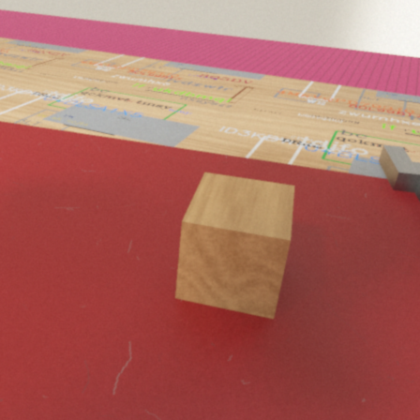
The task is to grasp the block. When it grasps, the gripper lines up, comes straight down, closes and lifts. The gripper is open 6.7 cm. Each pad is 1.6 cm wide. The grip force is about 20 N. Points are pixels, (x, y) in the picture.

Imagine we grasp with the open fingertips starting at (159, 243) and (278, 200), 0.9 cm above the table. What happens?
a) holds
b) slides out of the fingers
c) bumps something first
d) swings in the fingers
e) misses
b
